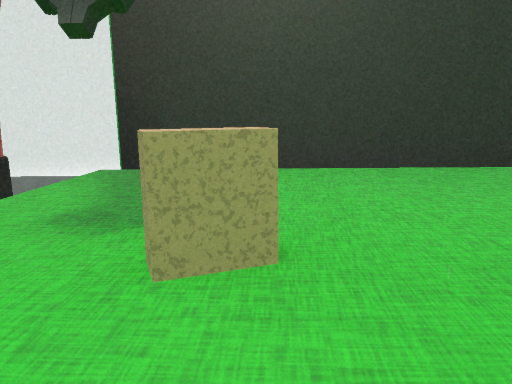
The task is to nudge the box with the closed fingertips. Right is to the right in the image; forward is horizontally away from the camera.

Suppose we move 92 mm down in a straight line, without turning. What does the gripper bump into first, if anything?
Nothing
